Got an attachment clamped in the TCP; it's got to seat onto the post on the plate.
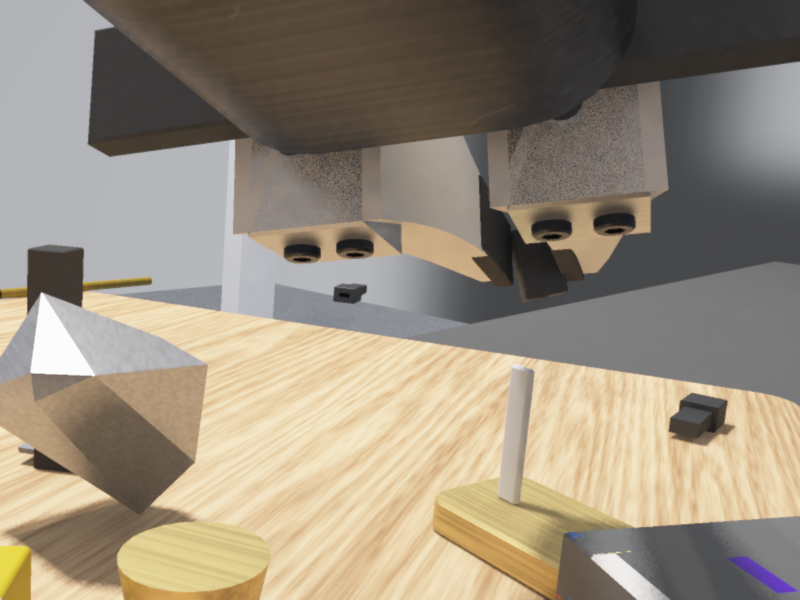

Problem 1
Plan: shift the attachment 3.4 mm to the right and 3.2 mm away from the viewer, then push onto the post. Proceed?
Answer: Not yet. That move goes the wrong way. Swing the attachment's back end 18.3° to the right and 9.2° toward the viewer, pivoting on its bottom. Roll it 42.2° anticlockwise, as seen from its back end. Move the attachment 3.4 mm to the left and 3.2 mm away from the viewer. Then guide it straight on.
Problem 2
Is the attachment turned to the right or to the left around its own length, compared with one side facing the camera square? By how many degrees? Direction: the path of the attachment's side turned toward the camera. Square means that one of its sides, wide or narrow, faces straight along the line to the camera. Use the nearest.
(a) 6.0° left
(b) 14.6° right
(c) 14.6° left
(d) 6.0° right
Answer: d
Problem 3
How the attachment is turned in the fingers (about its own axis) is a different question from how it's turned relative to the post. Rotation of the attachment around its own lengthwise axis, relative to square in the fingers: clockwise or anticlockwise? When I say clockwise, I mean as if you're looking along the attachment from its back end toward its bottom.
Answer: anticlockwise
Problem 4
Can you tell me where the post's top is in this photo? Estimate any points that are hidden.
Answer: (523, 366)
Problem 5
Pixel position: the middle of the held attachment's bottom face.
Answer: (544, 297)
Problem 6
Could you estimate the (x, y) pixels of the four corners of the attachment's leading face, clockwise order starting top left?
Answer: (522, 302), (526, 300), (569, 291), (561, 294)
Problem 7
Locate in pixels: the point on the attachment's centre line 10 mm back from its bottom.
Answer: (536, 258)
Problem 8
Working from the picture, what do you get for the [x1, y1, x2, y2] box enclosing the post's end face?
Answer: [514, 364, 532, 369]
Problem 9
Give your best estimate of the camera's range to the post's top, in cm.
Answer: 21.8 cm
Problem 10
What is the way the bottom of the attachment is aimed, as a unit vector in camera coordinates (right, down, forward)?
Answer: [0.20, 0.98, -0.05]
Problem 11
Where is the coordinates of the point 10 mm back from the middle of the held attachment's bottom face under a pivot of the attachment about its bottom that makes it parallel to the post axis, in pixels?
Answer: (549, 257)
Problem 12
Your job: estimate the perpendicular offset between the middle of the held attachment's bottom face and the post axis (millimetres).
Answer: 4.7
